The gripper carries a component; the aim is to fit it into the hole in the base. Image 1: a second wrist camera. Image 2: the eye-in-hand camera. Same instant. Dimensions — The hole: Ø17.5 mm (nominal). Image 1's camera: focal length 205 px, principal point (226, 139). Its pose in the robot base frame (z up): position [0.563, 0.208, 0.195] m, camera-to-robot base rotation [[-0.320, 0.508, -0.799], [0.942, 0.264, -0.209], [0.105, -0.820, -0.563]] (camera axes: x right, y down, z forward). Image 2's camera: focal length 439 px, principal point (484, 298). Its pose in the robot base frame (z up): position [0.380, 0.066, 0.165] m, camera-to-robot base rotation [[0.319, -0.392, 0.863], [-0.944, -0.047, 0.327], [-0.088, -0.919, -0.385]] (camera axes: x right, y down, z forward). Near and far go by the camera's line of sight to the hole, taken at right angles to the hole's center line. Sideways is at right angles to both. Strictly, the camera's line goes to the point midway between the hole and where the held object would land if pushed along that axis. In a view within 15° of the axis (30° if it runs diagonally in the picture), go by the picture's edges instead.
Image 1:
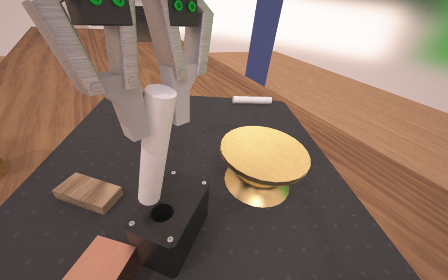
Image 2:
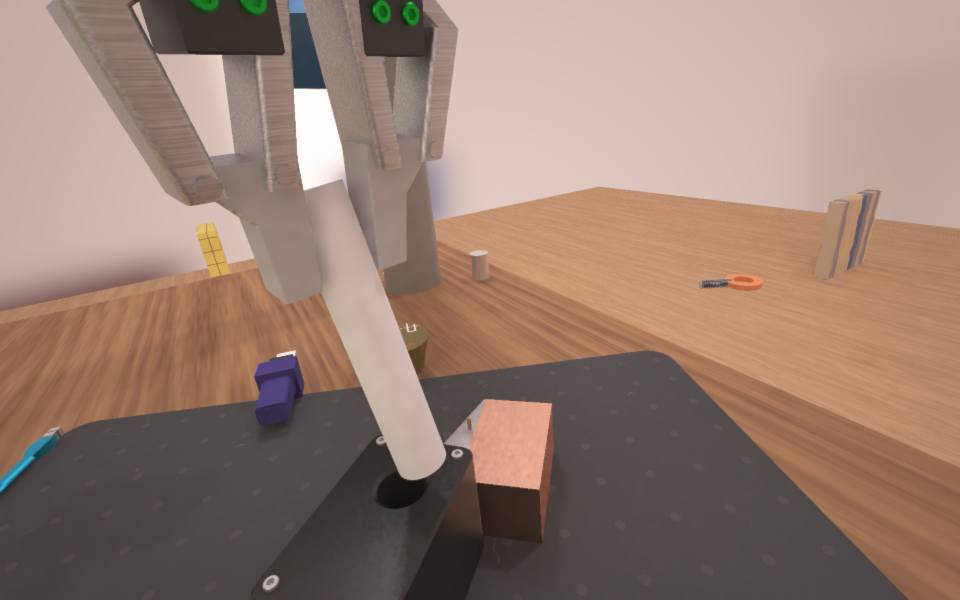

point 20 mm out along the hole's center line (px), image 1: (160, 194)
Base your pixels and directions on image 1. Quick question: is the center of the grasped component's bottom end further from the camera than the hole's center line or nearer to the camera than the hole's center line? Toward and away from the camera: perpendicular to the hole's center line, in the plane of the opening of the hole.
further
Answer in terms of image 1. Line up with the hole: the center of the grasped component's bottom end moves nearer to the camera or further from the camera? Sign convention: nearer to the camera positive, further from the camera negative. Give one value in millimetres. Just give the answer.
+6.6
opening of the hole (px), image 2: (401, 485)
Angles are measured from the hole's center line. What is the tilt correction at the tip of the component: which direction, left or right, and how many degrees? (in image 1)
Right, 9°
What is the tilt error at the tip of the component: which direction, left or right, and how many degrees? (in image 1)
Left, 9°
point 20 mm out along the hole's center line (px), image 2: (391, 439)
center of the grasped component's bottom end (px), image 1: (149, 196)
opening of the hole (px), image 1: (161, 211)
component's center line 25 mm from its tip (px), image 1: (151, 175)
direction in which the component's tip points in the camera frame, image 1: [-0.28, 0.77, 0.57]
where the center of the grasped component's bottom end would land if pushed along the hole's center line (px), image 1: (151, 207)
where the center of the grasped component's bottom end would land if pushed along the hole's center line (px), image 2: (427, 490)
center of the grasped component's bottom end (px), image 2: (422, 460)
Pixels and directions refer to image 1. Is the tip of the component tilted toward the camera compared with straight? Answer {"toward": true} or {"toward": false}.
{"toward": false}
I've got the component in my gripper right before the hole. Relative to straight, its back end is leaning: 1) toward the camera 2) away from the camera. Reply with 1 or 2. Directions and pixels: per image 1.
1
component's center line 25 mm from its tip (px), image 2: (396, 398)
